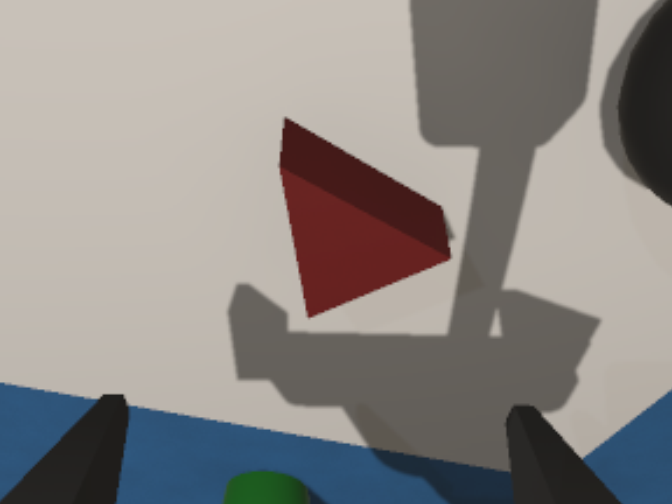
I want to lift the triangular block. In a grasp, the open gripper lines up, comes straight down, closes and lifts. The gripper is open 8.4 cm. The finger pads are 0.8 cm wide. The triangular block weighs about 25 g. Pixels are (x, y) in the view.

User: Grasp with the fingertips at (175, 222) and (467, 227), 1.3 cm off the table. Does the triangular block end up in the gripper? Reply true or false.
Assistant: true
